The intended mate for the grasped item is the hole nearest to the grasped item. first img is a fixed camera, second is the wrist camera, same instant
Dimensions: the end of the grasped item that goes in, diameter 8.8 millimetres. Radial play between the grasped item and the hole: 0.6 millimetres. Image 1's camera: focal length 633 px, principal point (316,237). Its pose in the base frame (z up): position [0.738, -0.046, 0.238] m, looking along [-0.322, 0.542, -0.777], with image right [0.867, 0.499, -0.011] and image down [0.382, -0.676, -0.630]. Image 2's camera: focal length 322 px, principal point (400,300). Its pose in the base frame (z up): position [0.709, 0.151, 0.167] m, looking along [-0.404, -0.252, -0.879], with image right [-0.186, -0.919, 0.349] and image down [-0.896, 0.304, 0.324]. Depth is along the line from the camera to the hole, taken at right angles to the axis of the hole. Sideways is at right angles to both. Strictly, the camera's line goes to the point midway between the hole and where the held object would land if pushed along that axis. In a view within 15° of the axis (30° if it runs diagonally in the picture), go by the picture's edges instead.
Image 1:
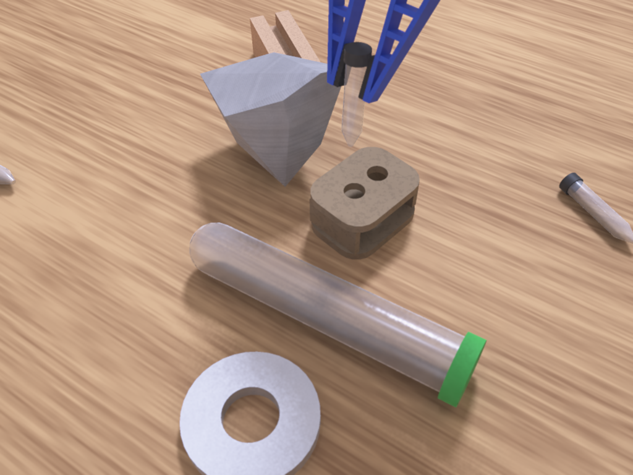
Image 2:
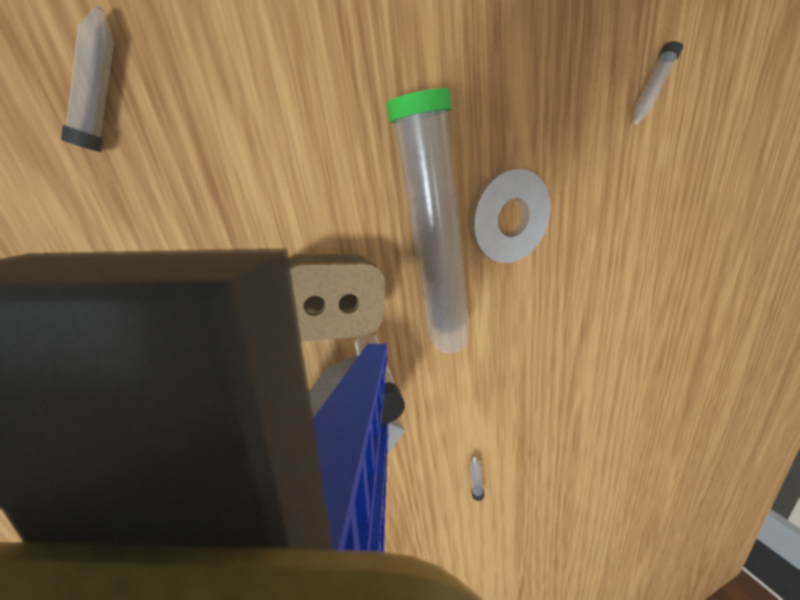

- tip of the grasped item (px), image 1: (350,145)
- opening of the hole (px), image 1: (354,190)
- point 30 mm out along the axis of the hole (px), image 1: (356,142)
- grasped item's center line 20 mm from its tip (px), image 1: (353,105)
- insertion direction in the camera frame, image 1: [0.01, 0.63, 0.78]
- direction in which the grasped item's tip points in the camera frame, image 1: [-0.03, 0.71, 0.70]
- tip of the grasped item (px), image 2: (363,333)
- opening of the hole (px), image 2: (349,303)
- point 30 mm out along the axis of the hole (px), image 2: (365,329)
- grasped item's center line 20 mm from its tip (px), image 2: (372,359)
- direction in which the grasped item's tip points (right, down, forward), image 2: [-0.24, -0.38, 0.89]
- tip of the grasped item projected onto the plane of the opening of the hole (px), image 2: (349,310)
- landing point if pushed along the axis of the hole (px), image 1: (348,187)
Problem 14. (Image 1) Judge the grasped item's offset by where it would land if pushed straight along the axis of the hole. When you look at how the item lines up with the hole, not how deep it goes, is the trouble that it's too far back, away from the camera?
Yes
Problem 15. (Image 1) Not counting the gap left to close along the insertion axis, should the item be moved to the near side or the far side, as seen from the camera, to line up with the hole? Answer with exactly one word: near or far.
near
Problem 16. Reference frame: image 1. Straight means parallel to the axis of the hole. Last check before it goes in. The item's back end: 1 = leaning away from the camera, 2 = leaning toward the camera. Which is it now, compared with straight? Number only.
1
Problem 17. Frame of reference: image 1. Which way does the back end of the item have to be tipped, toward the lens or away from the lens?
Toward the lens
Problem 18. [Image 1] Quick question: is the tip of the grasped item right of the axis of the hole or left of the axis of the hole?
left
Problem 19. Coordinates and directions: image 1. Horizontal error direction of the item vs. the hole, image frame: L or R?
L
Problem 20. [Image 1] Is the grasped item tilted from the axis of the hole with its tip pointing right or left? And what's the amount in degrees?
2 degrees left
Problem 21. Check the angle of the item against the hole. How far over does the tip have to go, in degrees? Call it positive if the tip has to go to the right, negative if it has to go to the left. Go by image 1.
+2°
